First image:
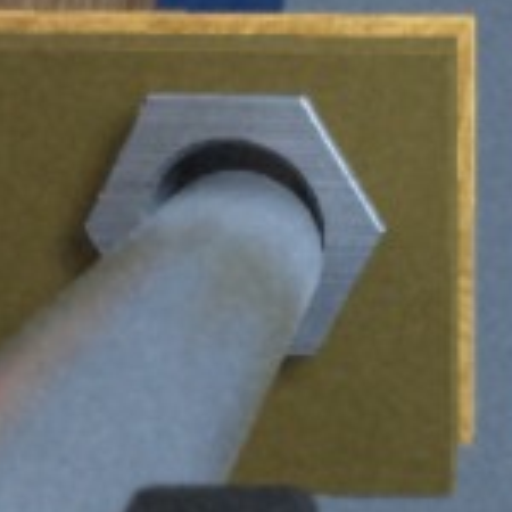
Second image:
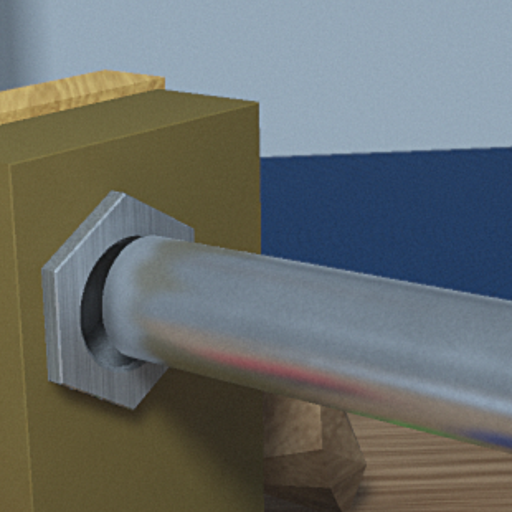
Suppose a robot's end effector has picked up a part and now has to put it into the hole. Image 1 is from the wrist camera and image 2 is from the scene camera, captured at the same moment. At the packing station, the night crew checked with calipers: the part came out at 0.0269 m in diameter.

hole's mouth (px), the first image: (232, 231)
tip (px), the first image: (239, 253)
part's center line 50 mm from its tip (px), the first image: (175, 339)
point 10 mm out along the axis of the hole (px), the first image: (220, 244)
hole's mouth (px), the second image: (129, 304)
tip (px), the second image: (146, 297)
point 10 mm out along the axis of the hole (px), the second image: (163, 313)
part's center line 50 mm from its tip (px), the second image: (326, 336)
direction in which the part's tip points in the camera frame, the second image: [-0.69, -0.22, 0.68]
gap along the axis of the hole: 2 mm
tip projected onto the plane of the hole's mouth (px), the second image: (140, 295)
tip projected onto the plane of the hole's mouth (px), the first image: (241, 250)
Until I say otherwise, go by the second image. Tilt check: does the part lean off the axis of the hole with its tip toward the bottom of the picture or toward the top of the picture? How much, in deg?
down, 1°
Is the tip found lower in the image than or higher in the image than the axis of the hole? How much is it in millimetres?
higher, 2 mm
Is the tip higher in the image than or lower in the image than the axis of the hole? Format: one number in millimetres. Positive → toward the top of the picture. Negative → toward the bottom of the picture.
+2
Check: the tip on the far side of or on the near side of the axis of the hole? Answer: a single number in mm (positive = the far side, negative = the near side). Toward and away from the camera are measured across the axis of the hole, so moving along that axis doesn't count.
+2
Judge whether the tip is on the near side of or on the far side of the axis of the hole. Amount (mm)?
far side, 2 mm
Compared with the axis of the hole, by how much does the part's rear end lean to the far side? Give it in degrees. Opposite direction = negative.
-1
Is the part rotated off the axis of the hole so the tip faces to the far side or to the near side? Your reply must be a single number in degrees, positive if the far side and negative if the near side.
+1
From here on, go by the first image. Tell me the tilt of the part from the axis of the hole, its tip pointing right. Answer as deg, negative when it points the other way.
-1
